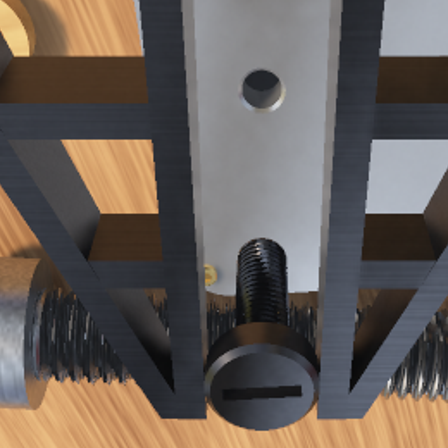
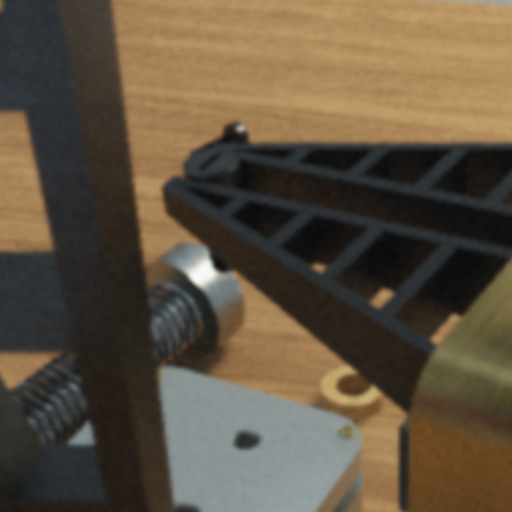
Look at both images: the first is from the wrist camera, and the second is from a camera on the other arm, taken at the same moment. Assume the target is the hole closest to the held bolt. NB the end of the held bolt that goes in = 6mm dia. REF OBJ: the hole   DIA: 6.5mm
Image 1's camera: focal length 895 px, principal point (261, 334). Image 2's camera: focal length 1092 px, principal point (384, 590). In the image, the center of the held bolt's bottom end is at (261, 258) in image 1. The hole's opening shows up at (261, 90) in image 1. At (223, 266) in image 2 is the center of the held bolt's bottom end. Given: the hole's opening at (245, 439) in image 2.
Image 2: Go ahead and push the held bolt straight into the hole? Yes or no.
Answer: Yes. It's lined up and straight, so push it straight in.

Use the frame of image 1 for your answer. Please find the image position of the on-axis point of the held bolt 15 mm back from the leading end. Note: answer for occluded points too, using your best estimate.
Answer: (261, 335)

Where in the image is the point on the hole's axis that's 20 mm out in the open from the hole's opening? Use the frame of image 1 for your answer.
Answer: (262, 146)

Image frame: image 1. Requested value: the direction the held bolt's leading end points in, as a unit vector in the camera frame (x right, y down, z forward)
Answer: [0.00, -0.61, 0.79]

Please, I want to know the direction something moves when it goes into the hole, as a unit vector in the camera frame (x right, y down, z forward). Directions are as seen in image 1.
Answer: [0.00, -0.61, 0.79]

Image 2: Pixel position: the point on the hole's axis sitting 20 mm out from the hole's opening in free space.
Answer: (237, 375)

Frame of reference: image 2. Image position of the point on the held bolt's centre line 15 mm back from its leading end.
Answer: (215, 202)

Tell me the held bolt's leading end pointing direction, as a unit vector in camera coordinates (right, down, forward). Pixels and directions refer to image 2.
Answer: [0.00, 0.67, 0.75]

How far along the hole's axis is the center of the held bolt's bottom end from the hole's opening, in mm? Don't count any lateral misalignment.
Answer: 49 mm

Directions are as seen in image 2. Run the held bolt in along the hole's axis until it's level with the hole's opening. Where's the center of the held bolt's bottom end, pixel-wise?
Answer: (245, 439)

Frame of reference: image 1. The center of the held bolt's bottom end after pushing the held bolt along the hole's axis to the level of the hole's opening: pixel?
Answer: (260, 91)
